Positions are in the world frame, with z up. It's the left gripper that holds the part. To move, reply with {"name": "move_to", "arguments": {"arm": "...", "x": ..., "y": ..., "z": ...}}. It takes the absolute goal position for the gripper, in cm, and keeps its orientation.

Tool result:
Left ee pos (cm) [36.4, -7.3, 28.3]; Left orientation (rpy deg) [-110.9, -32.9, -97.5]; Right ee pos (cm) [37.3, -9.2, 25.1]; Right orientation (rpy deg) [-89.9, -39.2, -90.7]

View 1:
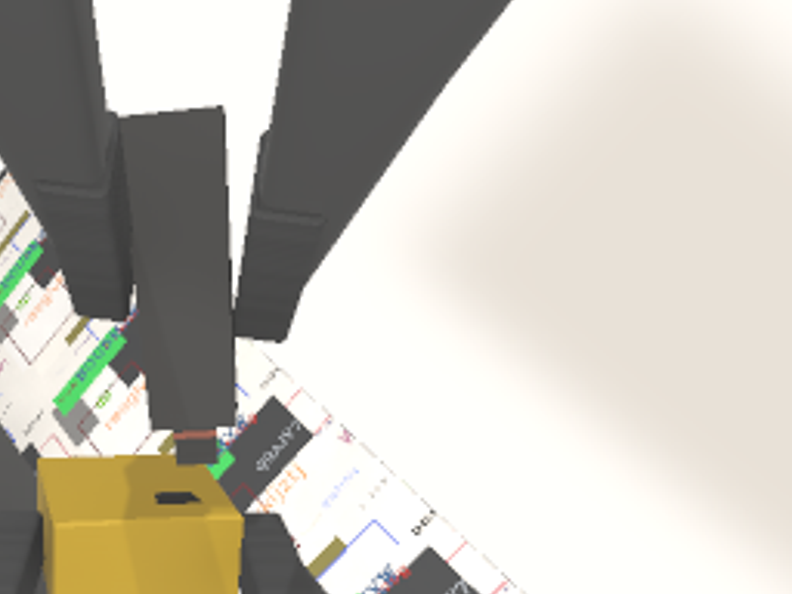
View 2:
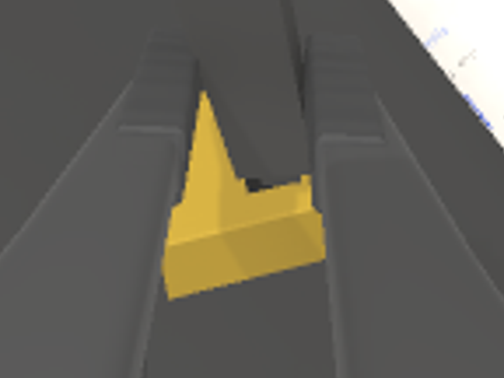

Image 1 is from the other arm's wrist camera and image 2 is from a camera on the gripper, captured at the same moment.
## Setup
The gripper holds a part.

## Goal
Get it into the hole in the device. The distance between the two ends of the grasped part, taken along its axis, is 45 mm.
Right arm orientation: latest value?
[-89.9, -39.2, -90.7]

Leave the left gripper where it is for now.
{"name": "move_to", "arguments": {"arm": "left", "x": 36.4, "y": -7.3, "z": 28.3}}
